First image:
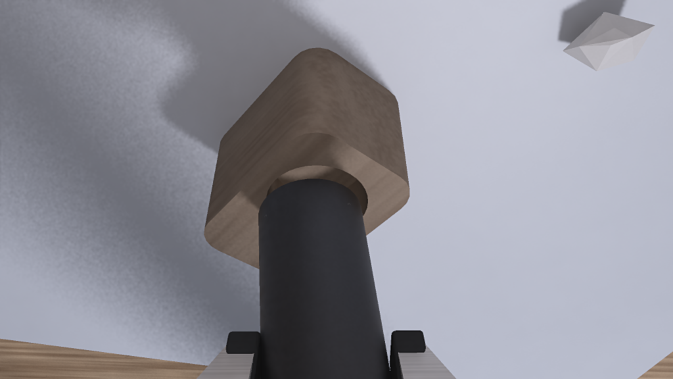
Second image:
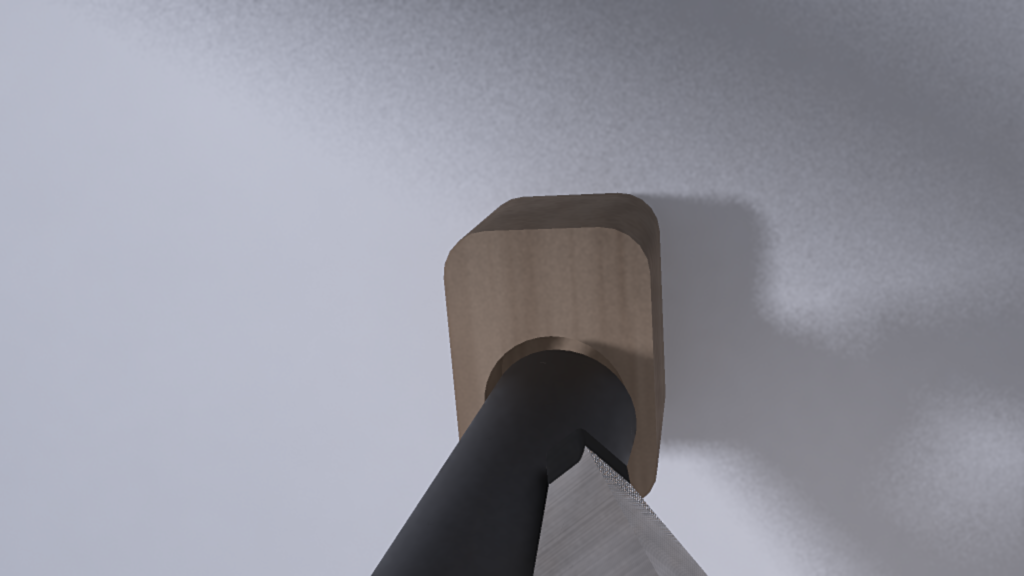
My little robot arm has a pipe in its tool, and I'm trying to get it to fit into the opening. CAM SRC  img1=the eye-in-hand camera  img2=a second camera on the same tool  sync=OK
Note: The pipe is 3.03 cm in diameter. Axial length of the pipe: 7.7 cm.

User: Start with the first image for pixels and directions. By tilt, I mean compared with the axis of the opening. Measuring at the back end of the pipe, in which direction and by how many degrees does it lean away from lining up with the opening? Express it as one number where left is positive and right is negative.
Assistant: -5°

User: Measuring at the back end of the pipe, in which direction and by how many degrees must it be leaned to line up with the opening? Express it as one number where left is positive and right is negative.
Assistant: +5°

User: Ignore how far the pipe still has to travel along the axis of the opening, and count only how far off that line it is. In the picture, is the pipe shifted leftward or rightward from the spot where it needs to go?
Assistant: It's shifted leftward.

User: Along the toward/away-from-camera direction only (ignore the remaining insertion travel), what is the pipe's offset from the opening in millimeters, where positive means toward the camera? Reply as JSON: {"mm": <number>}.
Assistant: {"mm": 1.5}

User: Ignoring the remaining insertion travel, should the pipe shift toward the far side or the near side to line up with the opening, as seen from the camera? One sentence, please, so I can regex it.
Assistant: It should shift toward the far side.
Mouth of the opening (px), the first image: (317, 202)
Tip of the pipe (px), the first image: (310, 215)
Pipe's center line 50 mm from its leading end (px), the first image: (325, 371)
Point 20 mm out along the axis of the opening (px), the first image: (316, 254)
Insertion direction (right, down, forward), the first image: [-0.02, -0.71, 0.70]
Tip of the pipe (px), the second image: (562, 418)
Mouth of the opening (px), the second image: (555, 405)
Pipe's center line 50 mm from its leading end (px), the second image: (496, 561)
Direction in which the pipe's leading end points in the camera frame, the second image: [0.24, -0.32, 0.92]
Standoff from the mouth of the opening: 6.8 mm
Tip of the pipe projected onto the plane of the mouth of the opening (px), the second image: (567, 405)
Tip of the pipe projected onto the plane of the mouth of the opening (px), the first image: (310, 199)

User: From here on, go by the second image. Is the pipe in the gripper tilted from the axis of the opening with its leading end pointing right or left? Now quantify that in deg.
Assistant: Right, 2 deg

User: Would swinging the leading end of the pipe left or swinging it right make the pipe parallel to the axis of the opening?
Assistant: Left

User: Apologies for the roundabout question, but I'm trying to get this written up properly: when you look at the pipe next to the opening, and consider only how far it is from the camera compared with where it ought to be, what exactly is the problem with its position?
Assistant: It's too close to the camera

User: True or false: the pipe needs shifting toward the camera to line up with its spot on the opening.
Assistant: False
